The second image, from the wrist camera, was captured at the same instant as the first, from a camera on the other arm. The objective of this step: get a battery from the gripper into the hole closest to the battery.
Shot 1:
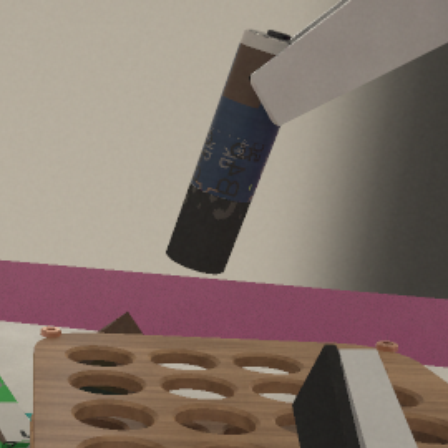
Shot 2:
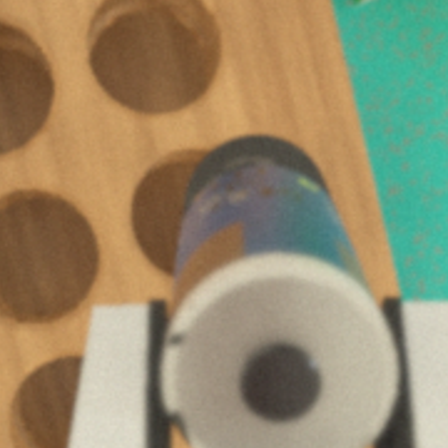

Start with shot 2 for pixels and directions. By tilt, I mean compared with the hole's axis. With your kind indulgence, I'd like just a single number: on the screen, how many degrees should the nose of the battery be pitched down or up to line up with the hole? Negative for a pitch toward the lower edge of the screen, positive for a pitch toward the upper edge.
-14.1°
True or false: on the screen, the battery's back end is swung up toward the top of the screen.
False
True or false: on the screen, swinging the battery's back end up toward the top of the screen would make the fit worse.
False
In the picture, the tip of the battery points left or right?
right
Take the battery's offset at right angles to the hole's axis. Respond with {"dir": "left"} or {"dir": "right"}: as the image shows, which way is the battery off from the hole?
{"dir": "right"}
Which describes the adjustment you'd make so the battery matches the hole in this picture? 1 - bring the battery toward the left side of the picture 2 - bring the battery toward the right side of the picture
1
